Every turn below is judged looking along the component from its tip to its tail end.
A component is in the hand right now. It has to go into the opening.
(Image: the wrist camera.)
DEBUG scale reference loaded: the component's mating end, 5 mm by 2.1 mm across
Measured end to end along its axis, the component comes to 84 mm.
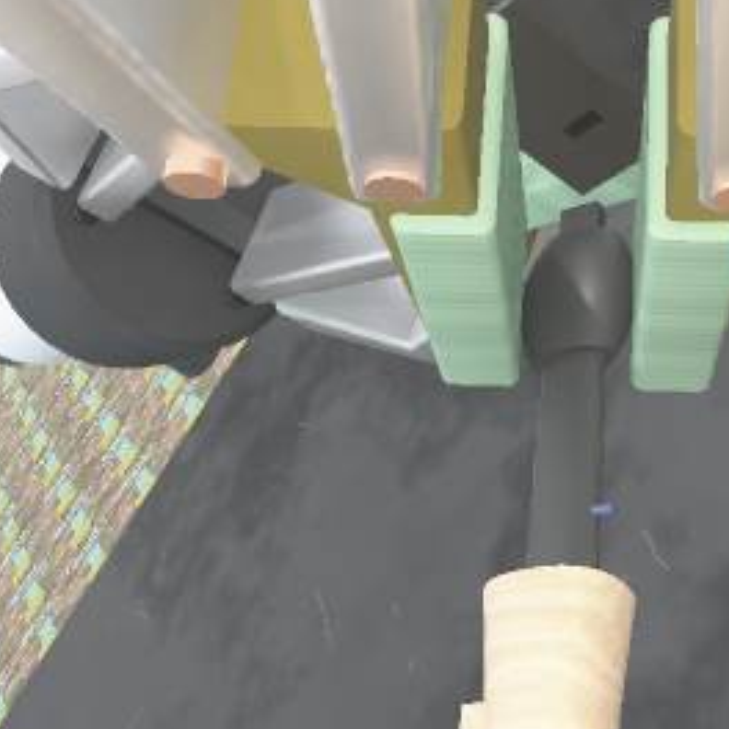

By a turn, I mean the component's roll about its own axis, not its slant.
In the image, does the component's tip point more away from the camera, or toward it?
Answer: away
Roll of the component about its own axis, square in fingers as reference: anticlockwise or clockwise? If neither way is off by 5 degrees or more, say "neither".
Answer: clockwise
